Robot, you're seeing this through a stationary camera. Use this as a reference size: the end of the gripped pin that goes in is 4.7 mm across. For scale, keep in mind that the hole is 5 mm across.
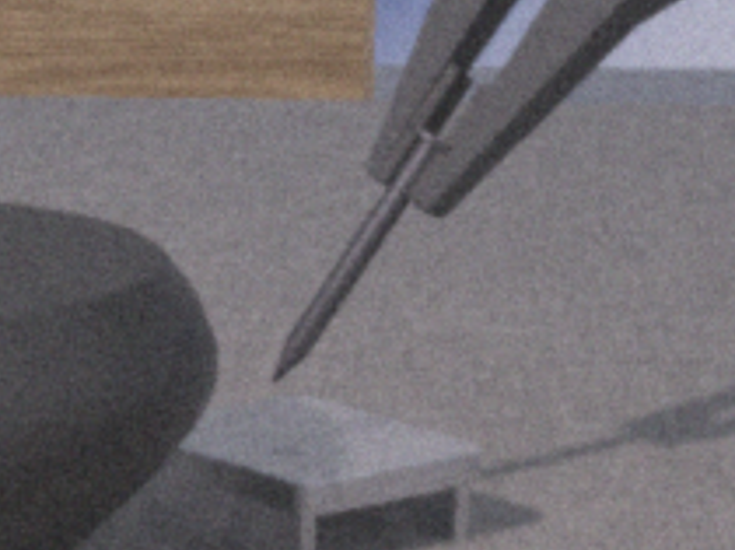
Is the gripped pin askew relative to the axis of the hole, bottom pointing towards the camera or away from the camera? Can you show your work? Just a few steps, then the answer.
If it were straight, the gripped pin would be seen about 77° from end-on
It's seen about 88° from end-on
Its rear end leans 88 - 77 = 11° away from the camera, so its bottom points towards the camera
Answer: towards
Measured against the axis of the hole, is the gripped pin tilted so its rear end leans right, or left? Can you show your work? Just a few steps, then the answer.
Bottom at (273, 382)
30 mm back along its center line: (370, 236)
If it were straight, that would be at (276, 211)
The difference has a component of 95.2 px right
At about 5.89 px/mm, that's 95.2 / 5.89 = 16.2 mm
Its rear end leans asin(16.2 / 30) = 33° that way, so its bottom points left
Answer: right
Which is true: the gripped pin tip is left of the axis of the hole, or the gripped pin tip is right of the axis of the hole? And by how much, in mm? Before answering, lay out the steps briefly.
Bottom at (273, 382), hole at (285, 449)
Gap along the axis ≈ 12.2 mm
Pushed straight in, it lands at (272, 451)
Its miss has a component of 13.6 px left
Scale that way ≈ 5.79 px/mm
Offset = 13.6 / 5.79 = 2.3 mm
Answer: 2.3 mm left
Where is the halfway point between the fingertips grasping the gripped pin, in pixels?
(401, 196)
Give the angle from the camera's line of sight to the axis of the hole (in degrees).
76
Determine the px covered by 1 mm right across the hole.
5.8
